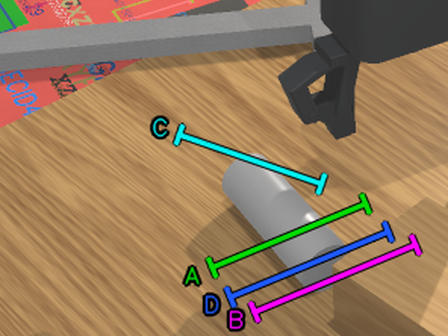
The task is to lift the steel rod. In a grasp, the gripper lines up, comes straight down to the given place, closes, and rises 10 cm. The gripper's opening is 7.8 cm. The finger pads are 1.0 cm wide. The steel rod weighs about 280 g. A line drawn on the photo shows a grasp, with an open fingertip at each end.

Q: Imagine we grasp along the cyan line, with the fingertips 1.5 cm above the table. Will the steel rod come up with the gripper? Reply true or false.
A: false
